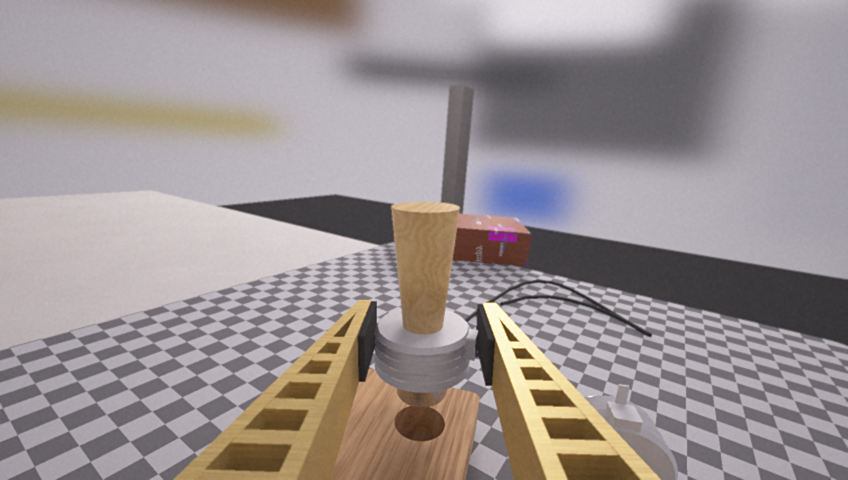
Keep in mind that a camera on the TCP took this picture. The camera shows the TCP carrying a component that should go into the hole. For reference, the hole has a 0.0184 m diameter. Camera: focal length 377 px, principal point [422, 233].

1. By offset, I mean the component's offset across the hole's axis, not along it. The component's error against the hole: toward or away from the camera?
Away
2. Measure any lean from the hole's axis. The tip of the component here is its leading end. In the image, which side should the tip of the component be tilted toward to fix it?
Left
